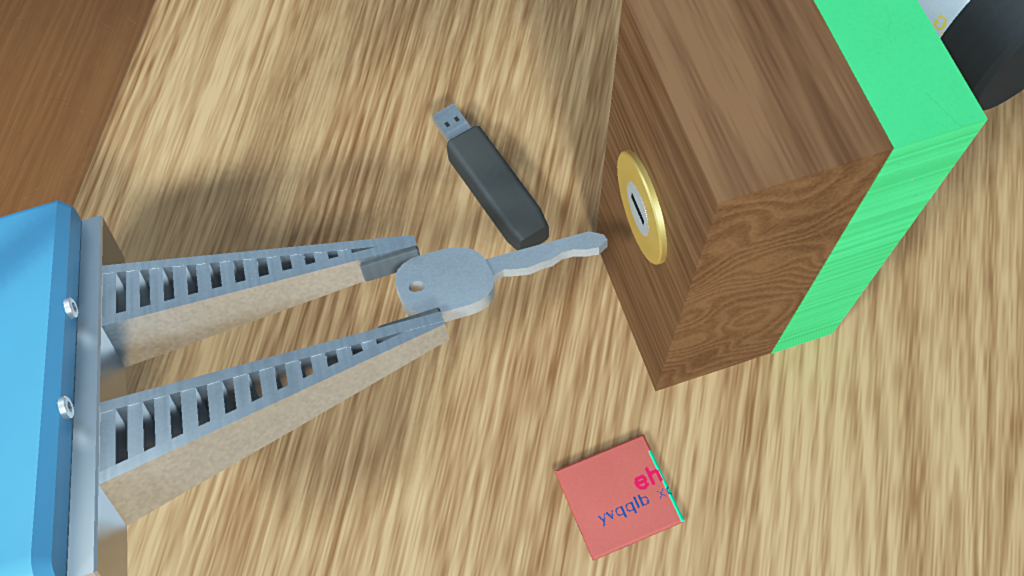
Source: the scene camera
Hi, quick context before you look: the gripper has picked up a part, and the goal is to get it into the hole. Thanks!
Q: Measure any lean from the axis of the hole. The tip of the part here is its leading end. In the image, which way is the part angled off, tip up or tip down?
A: Tip down
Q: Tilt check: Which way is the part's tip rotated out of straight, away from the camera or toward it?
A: The tip is rotated 5° away from the camera.
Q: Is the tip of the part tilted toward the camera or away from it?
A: away
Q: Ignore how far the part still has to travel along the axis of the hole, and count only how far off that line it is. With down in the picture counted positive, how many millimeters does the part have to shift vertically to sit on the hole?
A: -5.0 mm
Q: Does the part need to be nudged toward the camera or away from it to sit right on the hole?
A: Toward it
